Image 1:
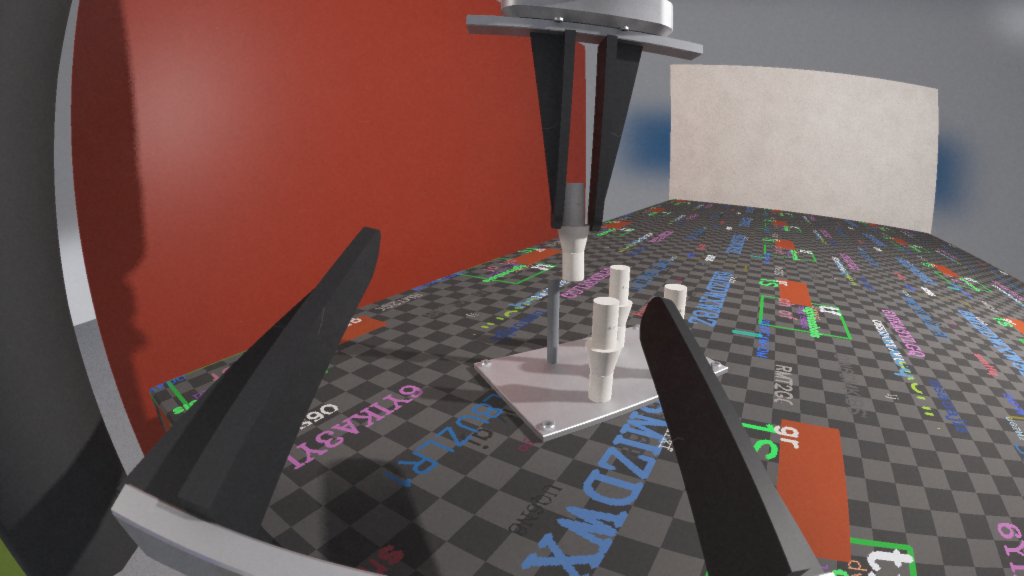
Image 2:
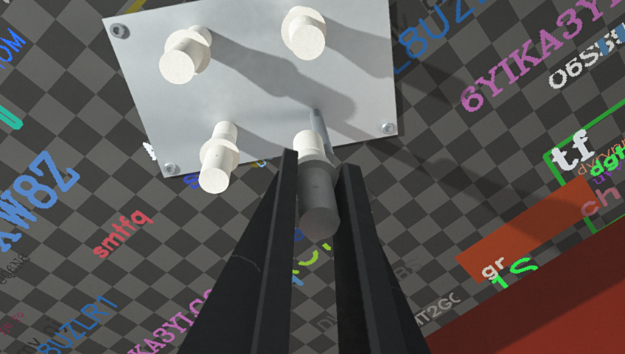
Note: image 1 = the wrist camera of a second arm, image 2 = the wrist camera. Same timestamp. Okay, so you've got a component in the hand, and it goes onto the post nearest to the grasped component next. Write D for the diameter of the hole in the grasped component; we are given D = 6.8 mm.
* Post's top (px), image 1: [553, 277]
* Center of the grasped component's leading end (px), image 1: [572, 279]
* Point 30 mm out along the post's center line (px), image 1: [554, 224]
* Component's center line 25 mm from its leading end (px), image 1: [573, 233]
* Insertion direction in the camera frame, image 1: [0.01, 0.96, 0.28]
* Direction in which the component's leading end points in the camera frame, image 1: [0.02, 0.97, 0.23]
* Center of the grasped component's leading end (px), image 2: [307, 142]
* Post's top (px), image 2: [327, 159]
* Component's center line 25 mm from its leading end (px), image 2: [312, 175]
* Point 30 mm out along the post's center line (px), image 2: [336, 197]
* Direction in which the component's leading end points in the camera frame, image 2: [-0.08, -0.53, 0.85]
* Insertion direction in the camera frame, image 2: [-0.08, -0.49, 0.87]
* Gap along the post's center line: 0.4 mm
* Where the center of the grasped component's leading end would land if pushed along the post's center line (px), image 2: [307, 142]
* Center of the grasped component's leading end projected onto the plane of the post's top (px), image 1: [572, 280]

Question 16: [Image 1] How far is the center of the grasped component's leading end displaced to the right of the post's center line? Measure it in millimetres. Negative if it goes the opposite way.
10.5

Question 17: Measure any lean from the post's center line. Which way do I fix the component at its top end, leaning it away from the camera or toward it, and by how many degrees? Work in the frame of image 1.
Toward the camera, 2.8°

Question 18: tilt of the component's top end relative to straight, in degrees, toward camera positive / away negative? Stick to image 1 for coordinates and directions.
-2.8°

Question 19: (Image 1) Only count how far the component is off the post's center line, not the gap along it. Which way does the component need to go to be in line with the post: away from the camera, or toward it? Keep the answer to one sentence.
It needs to go away from the camera.

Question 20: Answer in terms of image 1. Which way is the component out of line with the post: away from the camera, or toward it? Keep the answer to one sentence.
It is out of line toward the camera.
